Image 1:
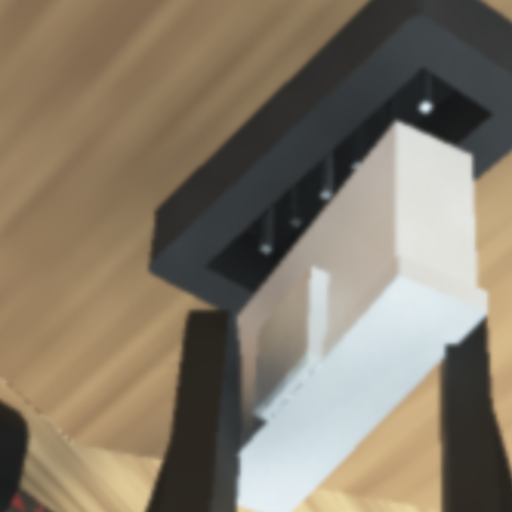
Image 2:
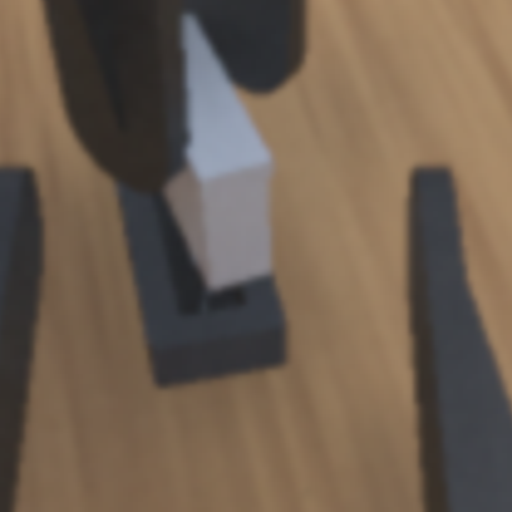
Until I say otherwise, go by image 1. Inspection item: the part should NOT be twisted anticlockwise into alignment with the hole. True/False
True
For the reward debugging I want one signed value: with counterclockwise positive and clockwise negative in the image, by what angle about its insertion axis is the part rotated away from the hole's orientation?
9°
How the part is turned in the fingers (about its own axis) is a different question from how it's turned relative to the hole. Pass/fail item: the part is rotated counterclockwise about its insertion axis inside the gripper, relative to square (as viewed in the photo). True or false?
False
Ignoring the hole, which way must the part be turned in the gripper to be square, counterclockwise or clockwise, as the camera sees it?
It must be turned counterclockwise in the gripper.
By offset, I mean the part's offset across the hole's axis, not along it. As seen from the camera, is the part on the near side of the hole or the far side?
far
